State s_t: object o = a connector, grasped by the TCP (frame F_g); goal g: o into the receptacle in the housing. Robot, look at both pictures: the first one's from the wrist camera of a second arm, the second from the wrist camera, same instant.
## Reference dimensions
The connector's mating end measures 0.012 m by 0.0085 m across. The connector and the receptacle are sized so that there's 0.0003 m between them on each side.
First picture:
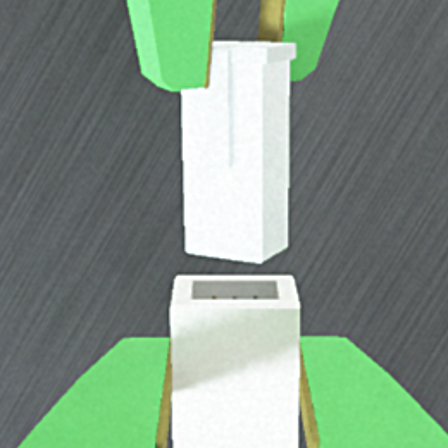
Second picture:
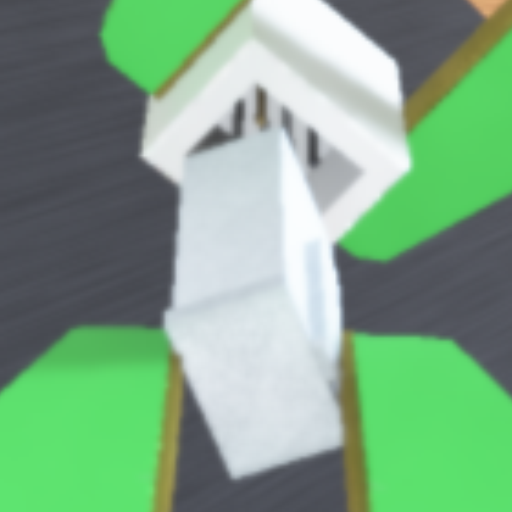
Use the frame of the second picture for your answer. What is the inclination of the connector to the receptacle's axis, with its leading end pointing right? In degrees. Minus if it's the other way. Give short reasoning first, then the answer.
Leading end at (257, 202)
20 mm back along its center line: (258, 322)
If it were straight, that would be at (256, 321)
The difference has a component of 2.6 px right
At about 13.58 px/mm, that's 2.6 / 13.58 = 0.2 mm
Its back end leans asin(0.2 / 20) = 1° that way, so its leading end points left
Final answer: -1
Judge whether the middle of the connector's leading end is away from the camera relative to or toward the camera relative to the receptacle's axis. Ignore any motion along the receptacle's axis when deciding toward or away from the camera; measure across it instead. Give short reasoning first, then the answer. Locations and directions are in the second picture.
The second picture: leading end at (257, 202), receptacle at (275, 163)
The first picture: leading end at (237, 250), receptacle at (234, 289)
Let g be the gap along the axis, d the offset away from the second picture's camera, and s the offset to the right in the second picture
s ≈ -1.5 mm
In the second picture it looks 3.2 mm out along the axis: 0.42 g + 0.91 d + 0.01 s = 3.2
In the first picture it looks 5.6 mm out along the axis: 0.95 g + 0.23 d - 0.21 s = 5.6
Solving: g = 5.3 mm, d = 1.1 mm
Final answer: Away
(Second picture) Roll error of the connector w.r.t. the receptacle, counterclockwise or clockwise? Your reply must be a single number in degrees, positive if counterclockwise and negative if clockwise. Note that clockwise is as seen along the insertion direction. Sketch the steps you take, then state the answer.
Across its leading end, its midline runs from (209, 218) to (306, 186)
Matched to the receptacle, that would run from (224, 237) to (292, 167)
So it's rolled about 29° clockwise
Final answer: -29
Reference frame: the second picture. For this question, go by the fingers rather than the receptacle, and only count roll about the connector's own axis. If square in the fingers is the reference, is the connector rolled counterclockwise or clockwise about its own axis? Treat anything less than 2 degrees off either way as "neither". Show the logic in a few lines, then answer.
Across its leading end, its midline runs from (209, 218) to (306, 186)
Square in the fingers, that would run from (206, 201) to (309, 204)
So it's rolled about 22° counterclockwise
Final answer: Counterclockwise
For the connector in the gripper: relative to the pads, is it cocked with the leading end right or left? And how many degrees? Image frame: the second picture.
Left, 1 degree
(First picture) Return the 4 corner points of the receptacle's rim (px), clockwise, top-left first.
(192, 280), (276, 280), (280, 299), (190, 299)
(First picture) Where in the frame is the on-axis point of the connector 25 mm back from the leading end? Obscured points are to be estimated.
(235, 73)
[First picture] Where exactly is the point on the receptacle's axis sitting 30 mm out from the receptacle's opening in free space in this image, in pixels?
(234, 76)
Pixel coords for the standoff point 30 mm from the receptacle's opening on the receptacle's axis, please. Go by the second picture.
(276, 340)
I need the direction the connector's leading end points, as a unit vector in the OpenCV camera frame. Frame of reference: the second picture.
[0.01, -0.45, 0.89]
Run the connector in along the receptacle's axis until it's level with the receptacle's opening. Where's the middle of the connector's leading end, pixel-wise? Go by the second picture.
(258, 175)
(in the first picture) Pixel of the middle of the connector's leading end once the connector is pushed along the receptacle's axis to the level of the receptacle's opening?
(237, 285)
